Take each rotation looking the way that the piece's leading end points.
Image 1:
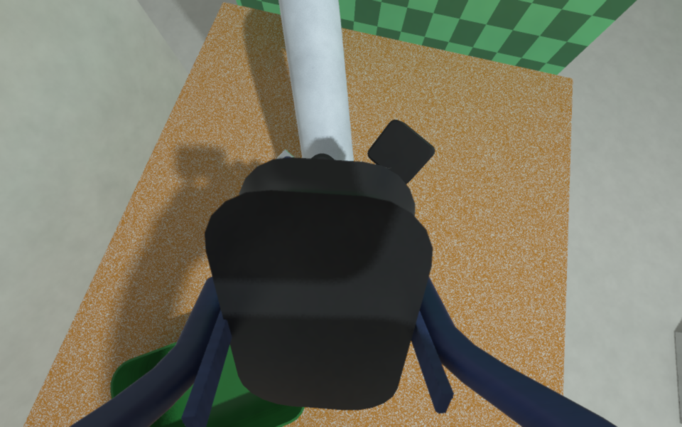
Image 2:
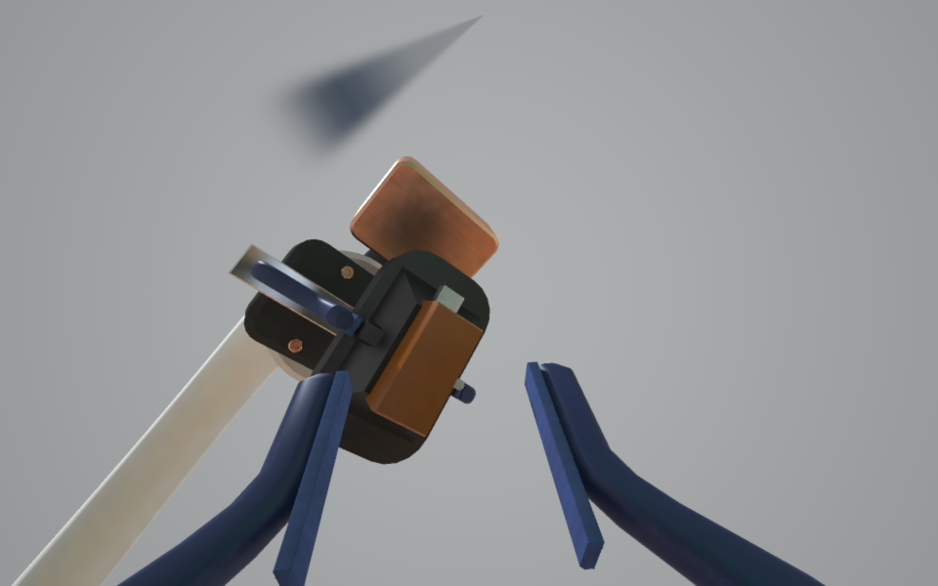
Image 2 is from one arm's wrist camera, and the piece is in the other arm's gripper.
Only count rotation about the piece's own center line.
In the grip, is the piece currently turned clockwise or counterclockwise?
clockwise
